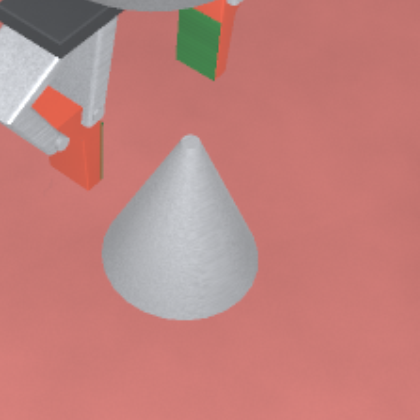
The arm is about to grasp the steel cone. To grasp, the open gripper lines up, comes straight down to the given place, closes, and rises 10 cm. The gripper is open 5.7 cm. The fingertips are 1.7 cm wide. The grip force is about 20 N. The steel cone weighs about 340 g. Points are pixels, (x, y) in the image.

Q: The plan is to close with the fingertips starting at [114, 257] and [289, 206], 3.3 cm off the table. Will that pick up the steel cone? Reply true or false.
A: false
